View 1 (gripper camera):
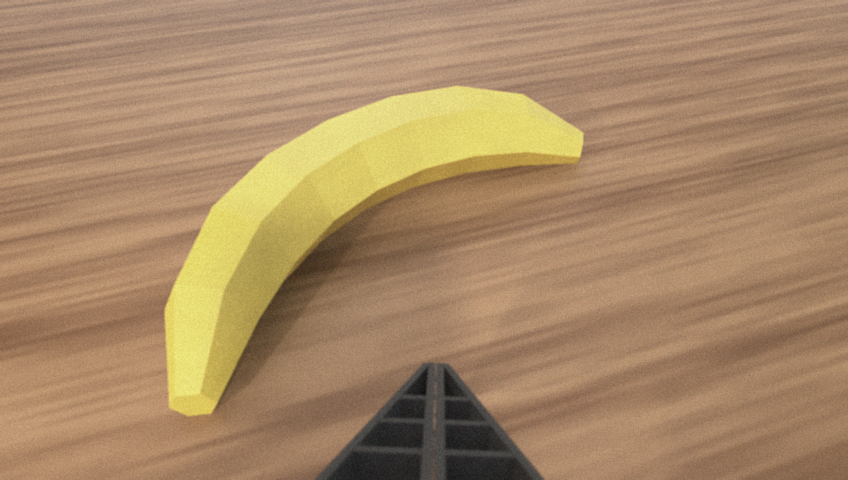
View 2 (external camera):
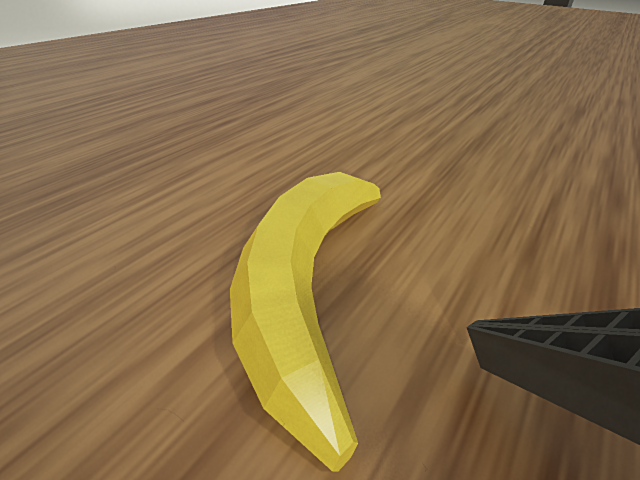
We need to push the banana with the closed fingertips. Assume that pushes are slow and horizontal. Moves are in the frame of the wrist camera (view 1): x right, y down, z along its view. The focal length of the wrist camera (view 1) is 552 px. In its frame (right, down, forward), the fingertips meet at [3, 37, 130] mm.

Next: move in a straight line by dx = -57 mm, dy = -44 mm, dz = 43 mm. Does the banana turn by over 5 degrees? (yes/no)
yes

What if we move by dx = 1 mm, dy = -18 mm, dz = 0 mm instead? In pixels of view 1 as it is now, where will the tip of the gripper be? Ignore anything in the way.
[437, 318]
